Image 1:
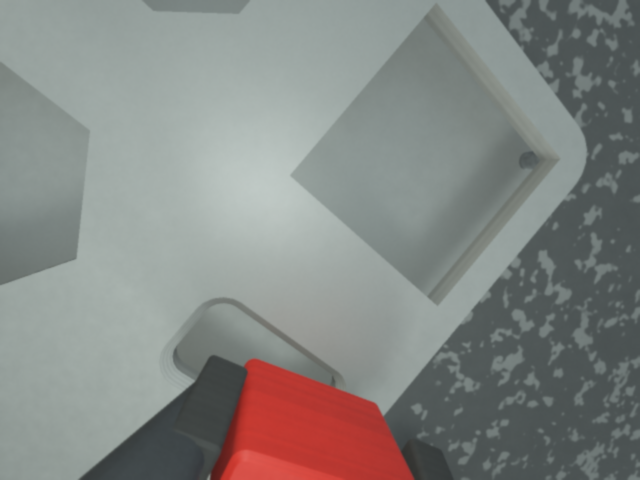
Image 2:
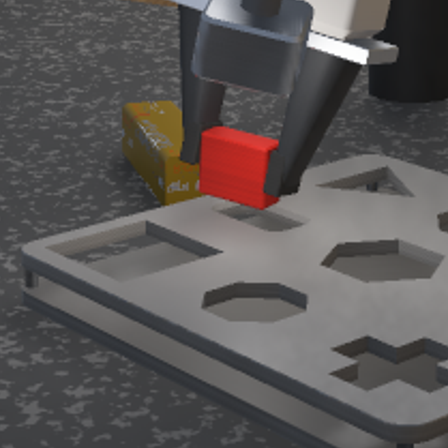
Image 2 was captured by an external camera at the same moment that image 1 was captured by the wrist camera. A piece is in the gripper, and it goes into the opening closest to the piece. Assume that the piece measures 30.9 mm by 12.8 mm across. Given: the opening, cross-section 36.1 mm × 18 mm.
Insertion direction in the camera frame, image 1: [-0.20, -0.15, 0.97]
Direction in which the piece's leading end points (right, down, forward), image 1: [-0.15, -0.13, 0.98]
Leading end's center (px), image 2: (238, 197)
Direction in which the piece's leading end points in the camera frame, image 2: [-0.06, 0.98, 0.21]
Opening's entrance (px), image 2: (260, 214)
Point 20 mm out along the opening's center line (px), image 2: (261, 163)
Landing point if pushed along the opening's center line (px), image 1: (301, 391)

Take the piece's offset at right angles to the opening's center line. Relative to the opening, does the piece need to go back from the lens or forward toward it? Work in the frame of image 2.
Forward toward the lens, 6 mm.

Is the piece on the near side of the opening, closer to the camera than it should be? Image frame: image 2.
No

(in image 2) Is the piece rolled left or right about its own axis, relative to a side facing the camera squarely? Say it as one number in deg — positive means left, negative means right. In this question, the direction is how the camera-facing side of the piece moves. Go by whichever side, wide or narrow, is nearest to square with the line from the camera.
34
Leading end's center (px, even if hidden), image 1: (304, 405)
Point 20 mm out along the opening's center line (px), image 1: (260, 453)
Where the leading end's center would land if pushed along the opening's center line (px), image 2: (238, 209)
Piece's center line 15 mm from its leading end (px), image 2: (240, 160)
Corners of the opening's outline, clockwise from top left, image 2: (212, 207), (247, 198), (309, 221), (274, 231)

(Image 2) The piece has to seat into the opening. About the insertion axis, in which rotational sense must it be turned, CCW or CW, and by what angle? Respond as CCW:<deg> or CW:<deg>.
CW:15

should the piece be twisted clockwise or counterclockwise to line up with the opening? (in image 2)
clockwise
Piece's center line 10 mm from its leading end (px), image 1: (310, 442)
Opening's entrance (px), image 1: (259, 378)

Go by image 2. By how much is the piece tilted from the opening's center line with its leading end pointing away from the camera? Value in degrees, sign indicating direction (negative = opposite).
1

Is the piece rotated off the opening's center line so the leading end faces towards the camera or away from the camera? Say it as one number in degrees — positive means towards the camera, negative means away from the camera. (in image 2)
-1

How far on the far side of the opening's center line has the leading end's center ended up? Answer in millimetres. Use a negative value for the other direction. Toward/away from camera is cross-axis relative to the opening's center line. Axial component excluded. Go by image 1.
5
